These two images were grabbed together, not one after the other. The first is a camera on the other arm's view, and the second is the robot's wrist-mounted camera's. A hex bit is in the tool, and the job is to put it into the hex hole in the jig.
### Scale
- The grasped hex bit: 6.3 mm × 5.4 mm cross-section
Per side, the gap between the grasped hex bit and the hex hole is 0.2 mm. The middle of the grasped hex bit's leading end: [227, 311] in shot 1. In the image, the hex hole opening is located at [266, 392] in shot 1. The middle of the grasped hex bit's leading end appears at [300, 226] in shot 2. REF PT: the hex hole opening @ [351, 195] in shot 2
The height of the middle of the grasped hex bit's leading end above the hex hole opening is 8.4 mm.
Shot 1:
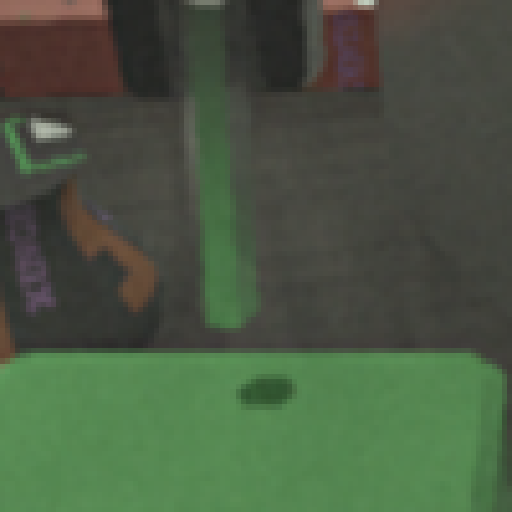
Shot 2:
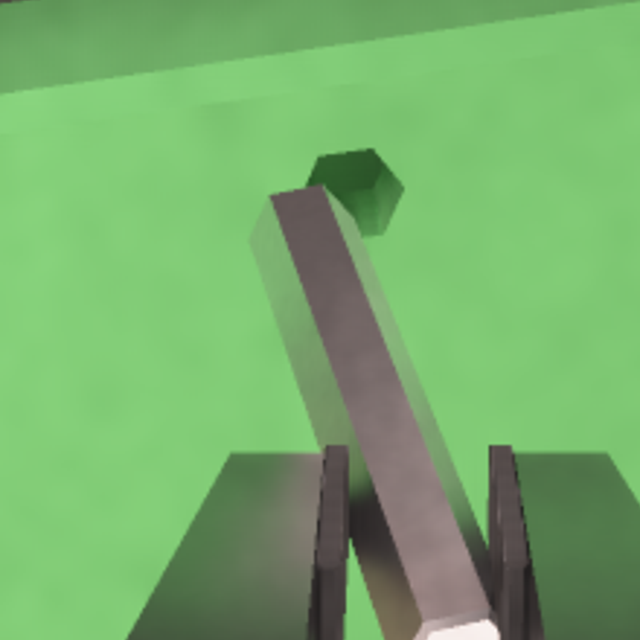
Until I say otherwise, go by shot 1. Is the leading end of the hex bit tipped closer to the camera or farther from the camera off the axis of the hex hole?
Farther
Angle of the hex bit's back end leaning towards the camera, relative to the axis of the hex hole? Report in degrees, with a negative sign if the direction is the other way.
+11
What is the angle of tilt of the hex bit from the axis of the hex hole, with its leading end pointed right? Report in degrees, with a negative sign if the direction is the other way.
-4
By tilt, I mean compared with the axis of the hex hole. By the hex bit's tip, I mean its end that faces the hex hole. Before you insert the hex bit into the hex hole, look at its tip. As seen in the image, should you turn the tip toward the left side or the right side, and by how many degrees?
The right side, 4 degrees
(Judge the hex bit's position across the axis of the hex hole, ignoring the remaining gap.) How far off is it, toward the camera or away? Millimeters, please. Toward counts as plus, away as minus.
-2.9 mm
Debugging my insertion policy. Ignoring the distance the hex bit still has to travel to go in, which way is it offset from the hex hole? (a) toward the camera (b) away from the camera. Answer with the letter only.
b
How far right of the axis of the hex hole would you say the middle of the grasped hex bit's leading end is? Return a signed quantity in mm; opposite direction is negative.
-2.8
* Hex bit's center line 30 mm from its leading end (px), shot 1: [214, 66]
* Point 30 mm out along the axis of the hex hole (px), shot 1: [231, 130]
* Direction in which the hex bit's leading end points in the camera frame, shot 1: [0.00, 0.80, 0.60]
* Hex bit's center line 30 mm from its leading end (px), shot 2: [418, 544]
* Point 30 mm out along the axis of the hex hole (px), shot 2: [398, 422]
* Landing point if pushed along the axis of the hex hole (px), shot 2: [291, 171]
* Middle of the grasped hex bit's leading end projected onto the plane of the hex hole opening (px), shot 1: [237, 380]
